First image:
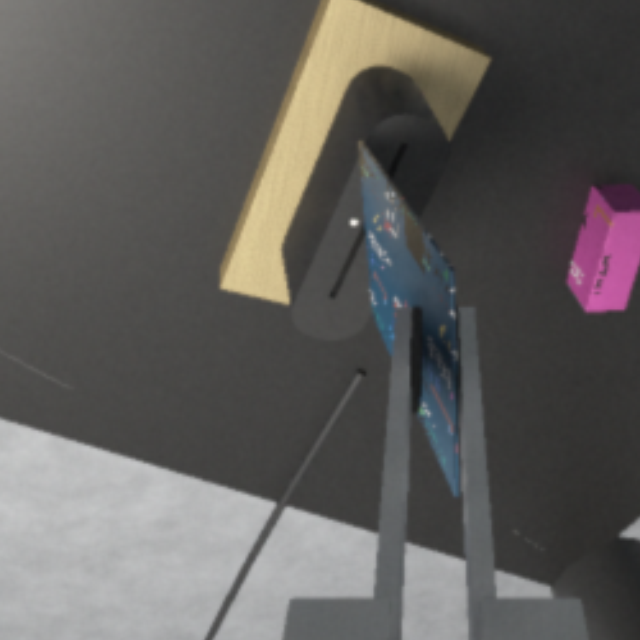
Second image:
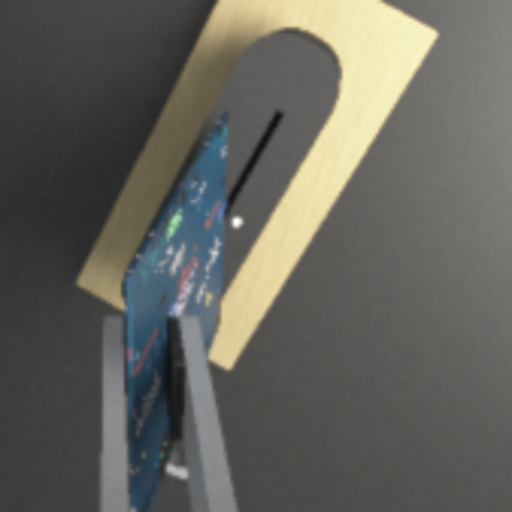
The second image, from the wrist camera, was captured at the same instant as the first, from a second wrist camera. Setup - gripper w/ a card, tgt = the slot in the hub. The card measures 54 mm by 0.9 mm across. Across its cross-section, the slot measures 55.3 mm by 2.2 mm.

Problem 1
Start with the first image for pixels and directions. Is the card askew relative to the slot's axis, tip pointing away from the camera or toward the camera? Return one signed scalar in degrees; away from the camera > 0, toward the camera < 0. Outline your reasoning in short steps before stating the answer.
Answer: Tip at [367, 232]
50 mm back along its center line: [410, 311]
If it were straight, that would be at [403, 341]
The difference has a component of 24.5 px toward the camera
At about 3.2 px/mm, that's 24.5 / 3.2 = 7.7 mm
Its tail end leans asin(7.7 / 50) = 9° that way, so its tip points away from the camera
Answer: +9

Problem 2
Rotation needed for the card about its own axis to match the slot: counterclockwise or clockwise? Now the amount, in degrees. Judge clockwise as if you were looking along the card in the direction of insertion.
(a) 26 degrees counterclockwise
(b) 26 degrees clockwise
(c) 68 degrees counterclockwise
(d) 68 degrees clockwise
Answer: b

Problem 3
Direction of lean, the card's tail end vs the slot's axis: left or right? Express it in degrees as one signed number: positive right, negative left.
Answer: +4

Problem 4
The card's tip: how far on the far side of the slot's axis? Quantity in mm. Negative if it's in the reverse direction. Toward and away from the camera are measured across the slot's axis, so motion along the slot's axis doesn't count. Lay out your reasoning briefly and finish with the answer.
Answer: The first image: tip at [367, 232], slot at [366, 225]
The second image: tip at [222, 223], slot at [223, 214]
Let g be the gap along the axis, d the offset away from the first image's camera, and s the offset to the right in the first image
s ≈ -0.4 mm
In the first image it looks 2.1 mm out along the axis: 0.54 g + 0.84 d = 2.1
In the second image it looks 2.0 mm out along the axis: 0.25 g - 0.74 d + 0.62 s = 2.0
Solving: g = 5.6 mm, d = -1.1 mm
Answer: -1.1
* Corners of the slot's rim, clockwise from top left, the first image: [401, 142], [408, 145], [335, 298], [328, 297]
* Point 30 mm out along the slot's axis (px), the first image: [385, 283]
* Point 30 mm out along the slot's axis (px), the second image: [205, 244]
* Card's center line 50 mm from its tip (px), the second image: [177, 322]
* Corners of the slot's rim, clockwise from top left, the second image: [276, 109], [284, 114], [174, 308], [167, 303]
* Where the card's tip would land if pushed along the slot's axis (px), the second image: [225, 218]
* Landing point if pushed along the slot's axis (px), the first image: [363, 222]

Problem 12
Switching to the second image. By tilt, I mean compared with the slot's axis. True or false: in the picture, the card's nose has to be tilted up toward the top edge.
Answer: False

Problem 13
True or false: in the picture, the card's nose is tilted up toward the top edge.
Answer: True
